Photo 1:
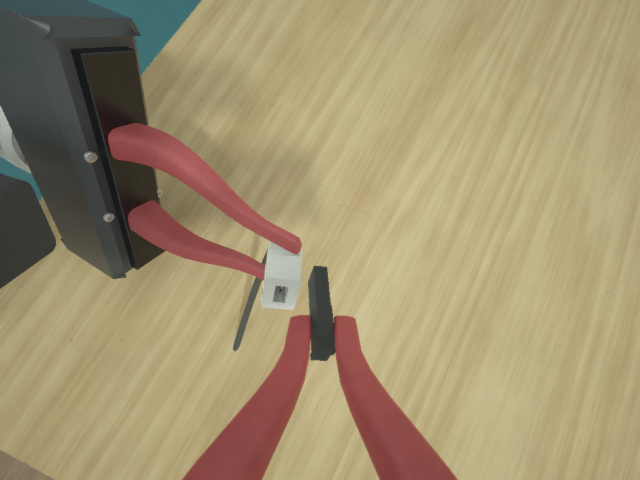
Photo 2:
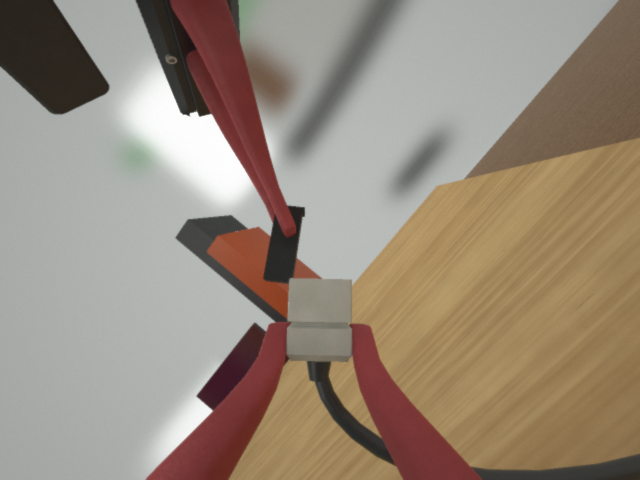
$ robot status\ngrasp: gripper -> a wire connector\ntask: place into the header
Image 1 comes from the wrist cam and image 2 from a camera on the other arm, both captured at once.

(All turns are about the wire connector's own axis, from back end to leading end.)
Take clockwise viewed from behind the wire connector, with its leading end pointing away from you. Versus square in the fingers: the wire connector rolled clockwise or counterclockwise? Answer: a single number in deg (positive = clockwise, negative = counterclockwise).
13.2
